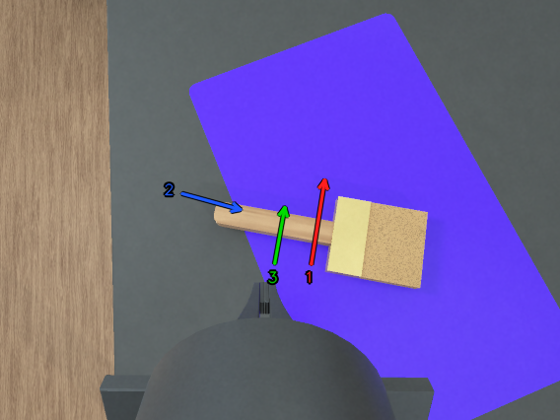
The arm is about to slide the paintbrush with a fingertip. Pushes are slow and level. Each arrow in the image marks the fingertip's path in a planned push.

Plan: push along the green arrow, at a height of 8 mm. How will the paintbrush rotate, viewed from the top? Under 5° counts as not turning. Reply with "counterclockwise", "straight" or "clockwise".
clockwise

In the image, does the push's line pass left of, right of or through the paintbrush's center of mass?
Left of it

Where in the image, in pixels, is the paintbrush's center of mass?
[340, 235]

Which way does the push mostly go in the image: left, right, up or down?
up

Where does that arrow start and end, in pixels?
From [274, 263] to [284, 207]
